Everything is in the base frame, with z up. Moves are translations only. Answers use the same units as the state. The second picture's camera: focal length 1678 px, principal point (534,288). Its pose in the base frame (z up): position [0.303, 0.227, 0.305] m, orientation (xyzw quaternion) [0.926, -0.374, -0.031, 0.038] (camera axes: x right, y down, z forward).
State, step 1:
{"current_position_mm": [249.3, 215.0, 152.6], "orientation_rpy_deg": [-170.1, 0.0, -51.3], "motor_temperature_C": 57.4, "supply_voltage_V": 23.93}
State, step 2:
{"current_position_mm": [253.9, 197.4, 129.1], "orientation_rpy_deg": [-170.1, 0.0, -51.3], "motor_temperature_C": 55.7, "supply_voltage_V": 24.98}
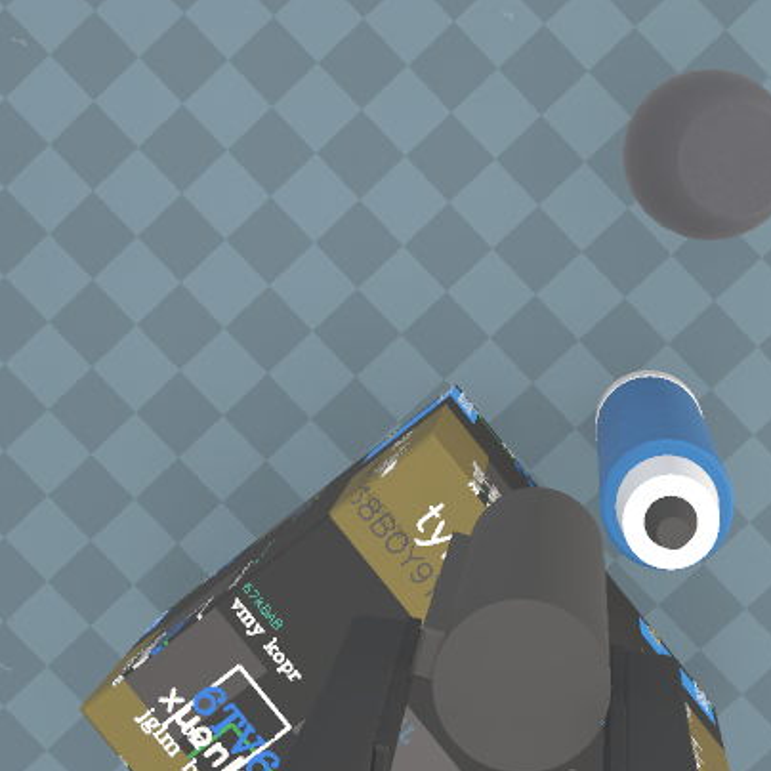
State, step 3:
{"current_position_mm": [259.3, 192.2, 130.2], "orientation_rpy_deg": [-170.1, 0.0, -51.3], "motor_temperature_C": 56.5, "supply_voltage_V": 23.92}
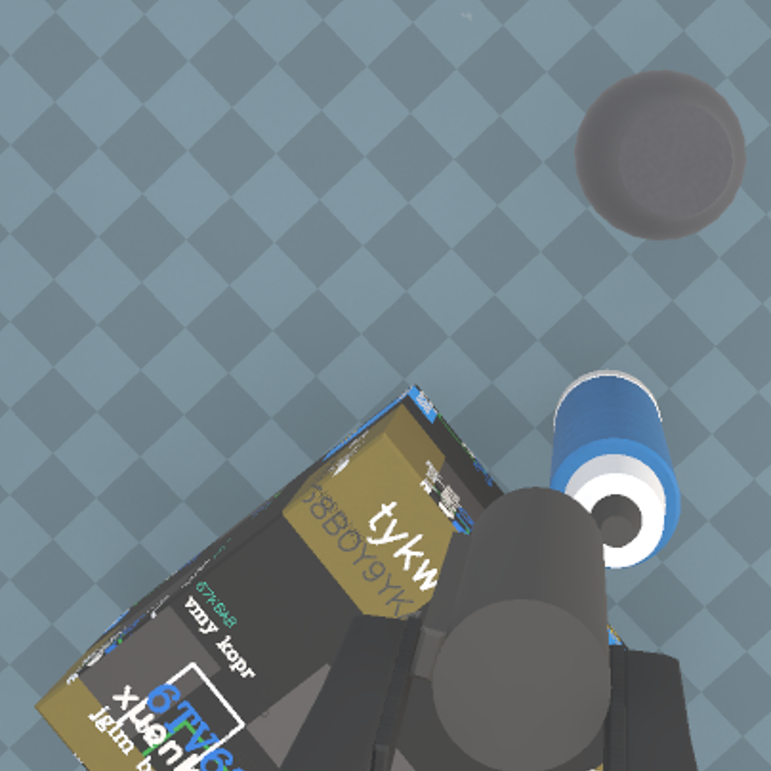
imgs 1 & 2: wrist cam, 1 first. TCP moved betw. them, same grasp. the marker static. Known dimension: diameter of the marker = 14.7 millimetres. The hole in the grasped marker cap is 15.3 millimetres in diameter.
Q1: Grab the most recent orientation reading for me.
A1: [-170.1, 0.0, -51.3]

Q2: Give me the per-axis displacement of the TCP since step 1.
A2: [10.0, -22.8, -22.4]

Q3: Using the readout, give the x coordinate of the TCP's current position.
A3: 259.3 mm
